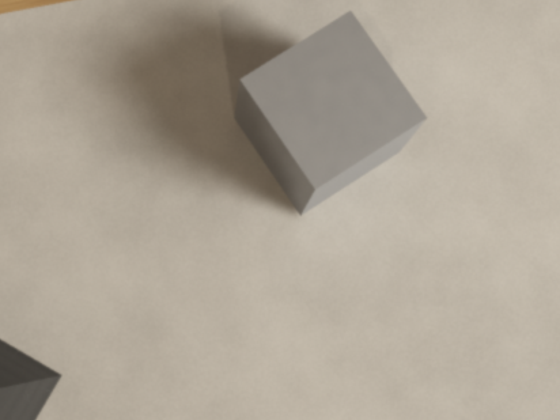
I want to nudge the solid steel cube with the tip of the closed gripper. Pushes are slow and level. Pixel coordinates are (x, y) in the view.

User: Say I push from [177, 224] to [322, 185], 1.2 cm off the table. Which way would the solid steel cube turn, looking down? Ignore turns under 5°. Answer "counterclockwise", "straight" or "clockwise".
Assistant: counterclockwise

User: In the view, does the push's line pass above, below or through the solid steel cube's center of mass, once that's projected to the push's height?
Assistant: Below it

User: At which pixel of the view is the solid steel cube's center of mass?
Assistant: [324, 117]

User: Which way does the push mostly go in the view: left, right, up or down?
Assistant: right
